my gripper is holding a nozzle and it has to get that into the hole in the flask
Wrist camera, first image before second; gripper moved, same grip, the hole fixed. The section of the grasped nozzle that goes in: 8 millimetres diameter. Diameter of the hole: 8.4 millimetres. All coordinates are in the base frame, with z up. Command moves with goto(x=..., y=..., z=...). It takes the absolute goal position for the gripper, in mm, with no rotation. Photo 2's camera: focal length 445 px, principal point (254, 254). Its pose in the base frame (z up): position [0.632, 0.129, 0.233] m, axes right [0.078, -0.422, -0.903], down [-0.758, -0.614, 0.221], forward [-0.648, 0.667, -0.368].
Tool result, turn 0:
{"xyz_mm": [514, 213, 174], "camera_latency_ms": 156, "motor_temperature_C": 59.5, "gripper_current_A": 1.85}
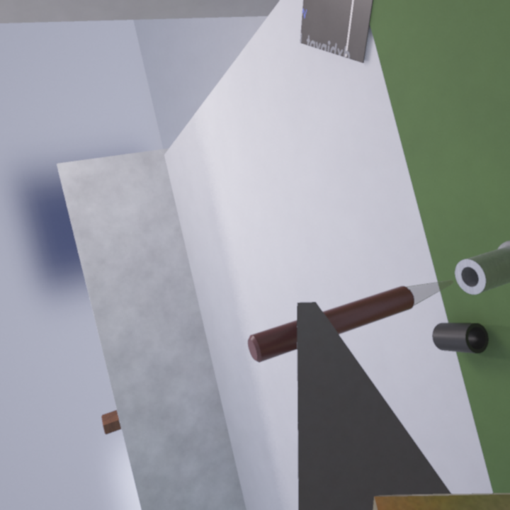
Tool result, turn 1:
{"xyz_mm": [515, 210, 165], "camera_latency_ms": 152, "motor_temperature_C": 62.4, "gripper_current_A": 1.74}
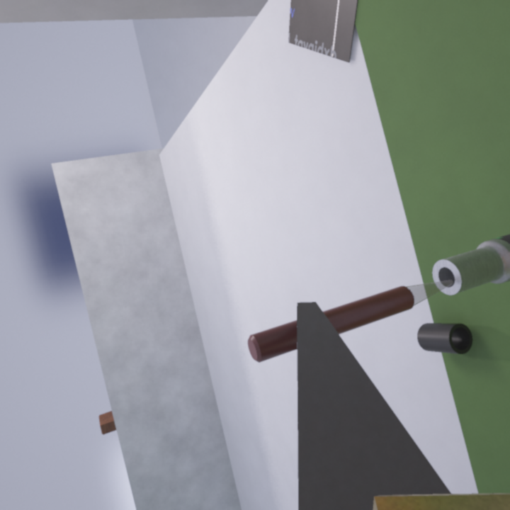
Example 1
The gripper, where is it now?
[515, 210, 165]

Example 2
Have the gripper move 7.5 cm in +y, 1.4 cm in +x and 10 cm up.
goto(x=529, y=285, z=265)
